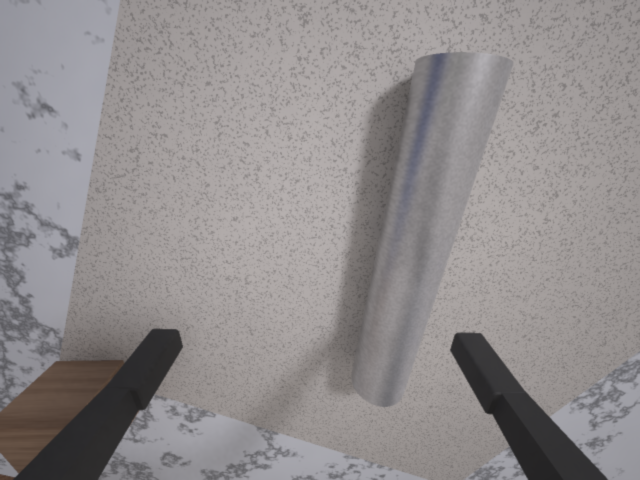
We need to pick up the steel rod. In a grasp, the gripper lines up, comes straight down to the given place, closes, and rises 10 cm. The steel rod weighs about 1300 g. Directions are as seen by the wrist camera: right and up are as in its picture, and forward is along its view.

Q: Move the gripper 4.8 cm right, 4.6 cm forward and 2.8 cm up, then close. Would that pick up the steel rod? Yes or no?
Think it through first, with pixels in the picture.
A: Open fingertips: (311, 256) and (496, 259)
Their height above the table: 1.1 cm
Way in: clear.
The fingers overlap it by 2.4 cm from their tips.
Width at the pads: 3.5 cm
Once gripped, the pads press on it about 5° from head-on.
Weight: about 1300 g
Center of mass: (408, 263), 0.1 cm horizontally from the middle of where it's gripped
The pads can hold that.
Answer: Yes
